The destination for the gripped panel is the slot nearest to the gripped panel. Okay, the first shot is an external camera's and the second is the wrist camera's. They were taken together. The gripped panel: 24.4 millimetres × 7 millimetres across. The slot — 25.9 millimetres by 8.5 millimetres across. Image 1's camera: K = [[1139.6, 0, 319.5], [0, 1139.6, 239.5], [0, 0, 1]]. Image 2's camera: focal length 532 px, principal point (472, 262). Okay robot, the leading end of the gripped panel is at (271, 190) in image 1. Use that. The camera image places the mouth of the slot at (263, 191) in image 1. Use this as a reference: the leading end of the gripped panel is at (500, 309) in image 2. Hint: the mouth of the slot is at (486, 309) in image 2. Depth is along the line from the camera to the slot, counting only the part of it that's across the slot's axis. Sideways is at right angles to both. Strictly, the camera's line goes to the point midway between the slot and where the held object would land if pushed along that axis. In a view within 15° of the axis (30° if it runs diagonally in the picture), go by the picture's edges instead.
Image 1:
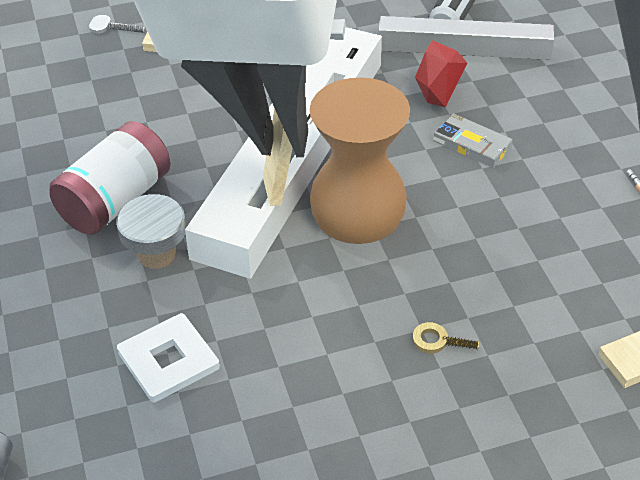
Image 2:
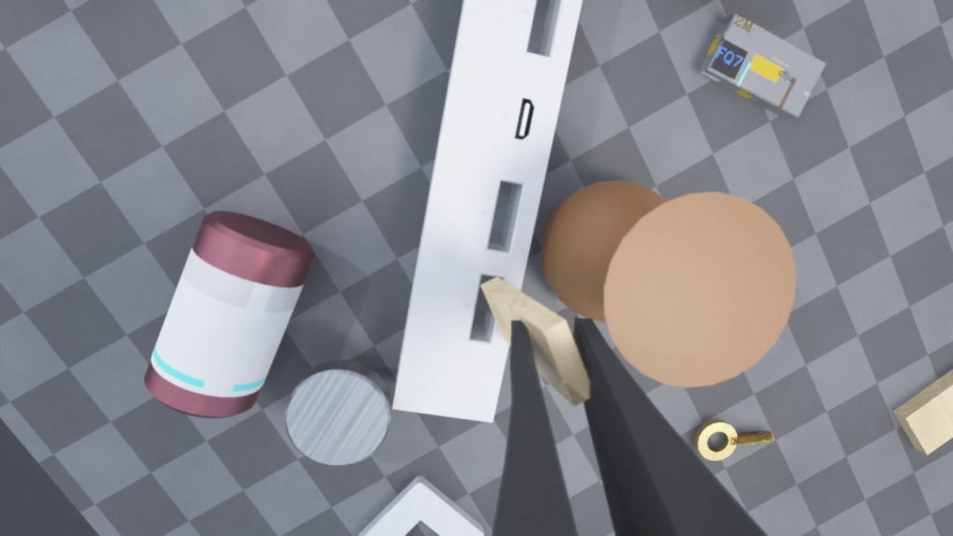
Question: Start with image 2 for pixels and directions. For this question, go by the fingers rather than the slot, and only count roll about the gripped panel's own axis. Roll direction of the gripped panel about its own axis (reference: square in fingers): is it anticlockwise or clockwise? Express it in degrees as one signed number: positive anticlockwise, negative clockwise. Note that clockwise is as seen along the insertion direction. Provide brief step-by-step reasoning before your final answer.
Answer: Across its tip, its midline runs from (492, 313) to (508, 304)
Square in the fingers, that would run from (491, 309) to (509, 308)
So it's rolled about 22° anticlockwise
So: 22

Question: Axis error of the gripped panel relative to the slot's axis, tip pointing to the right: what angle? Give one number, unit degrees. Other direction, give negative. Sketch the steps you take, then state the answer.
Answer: Tip at (500, 309)
50 mm back along its center line: (554, 352)
If it were straight, that would be at (526, 355)
The difference has a component of 27.3 px to the right
At about 3.48 px/mm, that's 27.3 / 3.48 = 7.8 mm
Its rear end leans asin(7.8 / 50) = 9° that way, so its tip points to the left
So: -9

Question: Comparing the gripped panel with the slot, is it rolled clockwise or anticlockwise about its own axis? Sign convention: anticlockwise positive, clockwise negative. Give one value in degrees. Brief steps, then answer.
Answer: Across its tip, its midline runs from (492, 313) to (508, 304)
Matched to the slot, that would run from (492, 308) to (509, 310)
So it's rolled about 34° anticlockwise
So: 34

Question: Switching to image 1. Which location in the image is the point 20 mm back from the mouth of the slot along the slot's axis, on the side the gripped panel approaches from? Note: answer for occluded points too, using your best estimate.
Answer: (261, 166)

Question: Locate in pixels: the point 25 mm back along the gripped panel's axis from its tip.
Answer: (277, 160)

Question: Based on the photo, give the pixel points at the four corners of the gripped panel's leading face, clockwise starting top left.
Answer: (262, 176), (274, 175), (281, 205), (269, 206)

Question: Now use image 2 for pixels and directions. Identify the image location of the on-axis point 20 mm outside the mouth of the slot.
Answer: (493, 325)

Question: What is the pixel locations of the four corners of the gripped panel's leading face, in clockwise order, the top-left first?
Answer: (480, 285), (496, 276), (520, 332), (504, 340)

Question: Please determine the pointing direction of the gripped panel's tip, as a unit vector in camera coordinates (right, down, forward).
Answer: [-0.26, -0.17, 0.95]

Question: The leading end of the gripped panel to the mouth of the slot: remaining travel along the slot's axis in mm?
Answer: 1.4 mm

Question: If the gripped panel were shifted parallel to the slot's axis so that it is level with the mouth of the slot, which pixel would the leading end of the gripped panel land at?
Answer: (500, 308)

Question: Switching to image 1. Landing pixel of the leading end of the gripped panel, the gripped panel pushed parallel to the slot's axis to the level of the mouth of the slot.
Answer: (272, 192)
